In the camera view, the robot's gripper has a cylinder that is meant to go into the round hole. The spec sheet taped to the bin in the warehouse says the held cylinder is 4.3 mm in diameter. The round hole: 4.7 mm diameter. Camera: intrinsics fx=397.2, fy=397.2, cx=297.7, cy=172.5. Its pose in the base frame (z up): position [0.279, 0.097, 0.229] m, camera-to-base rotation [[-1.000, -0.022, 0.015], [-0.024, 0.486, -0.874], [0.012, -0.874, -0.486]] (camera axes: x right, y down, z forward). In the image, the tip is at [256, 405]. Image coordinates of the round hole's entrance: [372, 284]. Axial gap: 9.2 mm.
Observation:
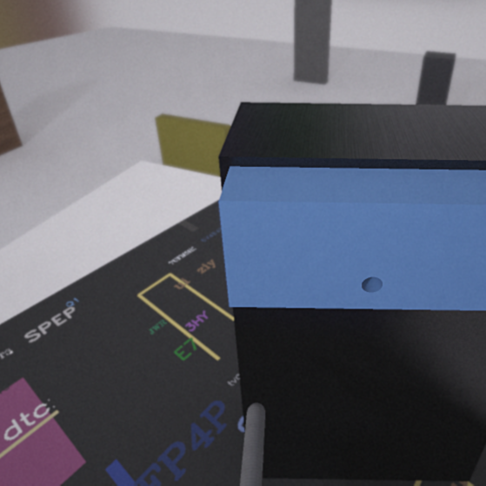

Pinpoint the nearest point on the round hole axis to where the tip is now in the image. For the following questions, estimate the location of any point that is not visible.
[378, 317]
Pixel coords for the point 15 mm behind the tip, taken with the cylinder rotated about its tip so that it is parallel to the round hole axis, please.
[249, 477]
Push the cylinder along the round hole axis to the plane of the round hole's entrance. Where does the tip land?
[260, 370]
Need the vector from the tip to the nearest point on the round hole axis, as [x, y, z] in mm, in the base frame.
[-26.1, -0.4, 30.9]
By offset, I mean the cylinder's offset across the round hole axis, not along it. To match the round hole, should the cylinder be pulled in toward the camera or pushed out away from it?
Pulled in
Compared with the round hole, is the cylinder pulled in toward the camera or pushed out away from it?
Pushed out
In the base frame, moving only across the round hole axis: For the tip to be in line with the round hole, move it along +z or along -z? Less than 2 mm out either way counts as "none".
+z
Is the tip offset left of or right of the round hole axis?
Left
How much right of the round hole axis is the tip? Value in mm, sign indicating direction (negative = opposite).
-27
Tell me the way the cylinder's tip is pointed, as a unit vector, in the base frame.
[0.05, -0.99, -0.14]
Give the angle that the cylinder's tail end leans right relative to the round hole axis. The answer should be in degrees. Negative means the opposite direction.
2
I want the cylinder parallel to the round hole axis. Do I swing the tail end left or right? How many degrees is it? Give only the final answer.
Left, 2 deg
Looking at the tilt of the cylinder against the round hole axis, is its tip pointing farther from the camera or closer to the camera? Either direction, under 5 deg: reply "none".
Farther
